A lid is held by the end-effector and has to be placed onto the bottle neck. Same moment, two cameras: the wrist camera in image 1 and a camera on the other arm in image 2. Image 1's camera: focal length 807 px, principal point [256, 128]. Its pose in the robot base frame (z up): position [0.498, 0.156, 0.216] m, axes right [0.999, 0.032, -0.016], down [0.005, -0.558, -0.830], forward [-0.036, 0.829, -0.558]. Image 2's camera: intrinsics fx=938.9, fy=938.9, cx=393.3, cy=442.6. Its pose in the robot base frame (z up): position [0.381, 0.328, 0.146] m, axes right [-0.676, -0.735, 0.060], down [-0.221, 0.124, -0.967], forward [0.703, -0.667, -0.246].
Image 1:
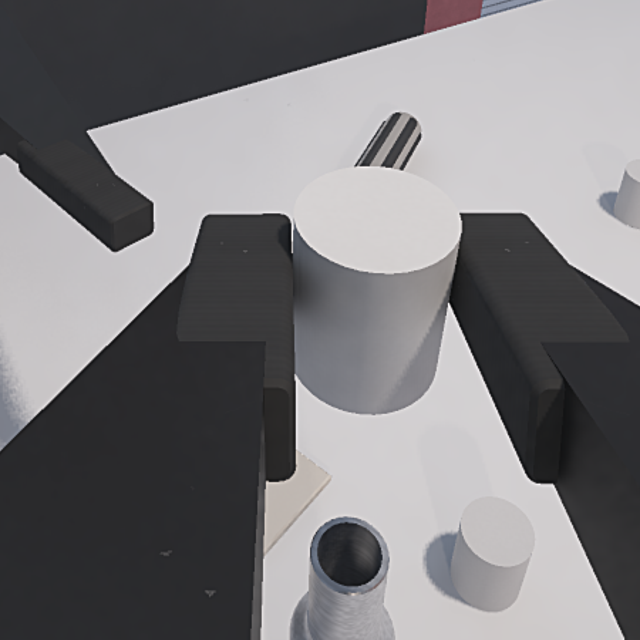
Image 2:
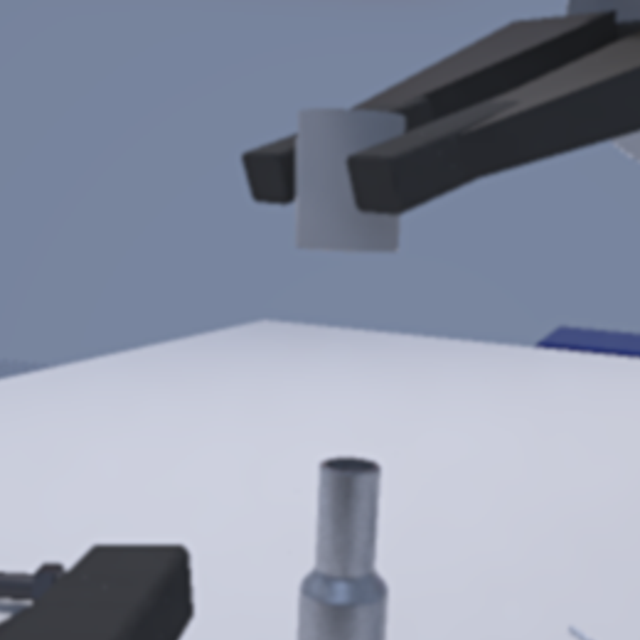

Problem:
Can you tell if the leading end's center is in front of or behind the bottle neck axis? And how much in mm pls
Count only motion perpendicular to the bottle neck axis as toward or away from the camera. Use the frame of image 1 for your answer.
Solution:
Behind, 3.3 mm
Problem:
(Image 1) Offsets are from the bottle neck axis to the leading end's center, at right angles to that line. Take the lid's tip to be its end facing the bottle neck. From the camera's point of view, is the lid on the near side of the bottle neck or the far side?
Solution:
The far side.
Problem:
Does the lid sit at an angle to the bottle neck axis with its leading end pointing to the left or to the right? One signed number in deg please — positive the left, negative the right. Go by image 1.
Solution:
1
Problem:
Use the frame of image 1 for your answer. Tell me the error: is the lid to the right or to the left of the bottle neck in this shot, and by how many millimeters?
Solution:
To the left, 0.6 millimeters
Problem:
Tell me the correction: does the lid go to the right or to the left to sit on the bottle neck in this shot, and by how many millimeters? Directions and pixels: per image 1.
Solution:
To the right, 0.6 millimeters
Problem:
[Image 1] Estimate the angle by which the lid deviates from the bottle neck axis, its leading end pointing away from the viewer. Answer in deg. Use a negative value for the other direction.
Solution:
0
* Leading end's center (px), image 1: [362, 354]
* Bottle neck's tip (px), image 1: [349, 553]
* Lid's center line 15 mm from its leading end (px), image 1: [371, 263]
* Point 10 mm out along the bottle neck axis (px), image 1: [353, 514]
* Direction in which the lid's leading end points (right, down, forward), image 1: [0.00, 0.83, 0.55]
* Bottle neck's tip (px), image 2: [350, 464]
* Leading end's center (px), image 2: [346, 249]
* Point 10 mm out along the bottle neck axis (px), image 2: [353, 411]
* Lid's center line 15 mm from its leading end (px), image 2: [350, 158]
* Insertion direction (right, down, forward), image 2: [-0.06, 0.97, 0.25]
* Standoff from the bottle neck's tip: 39.0 mm
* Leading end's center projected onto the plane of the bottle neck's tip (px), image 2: [336, 467]
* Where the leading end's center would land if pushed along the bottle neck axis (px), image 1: [347, 530]
